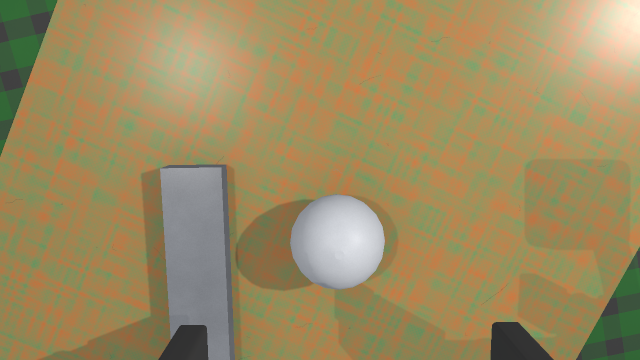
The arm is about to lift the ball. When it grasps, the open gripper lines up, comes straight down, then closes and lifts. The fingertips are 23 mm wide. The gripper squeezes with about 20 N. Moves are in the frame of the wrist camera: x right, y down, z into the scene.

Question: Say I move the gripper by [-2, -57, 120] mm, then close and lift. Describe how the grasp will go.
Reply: It slips out as the fingers close.
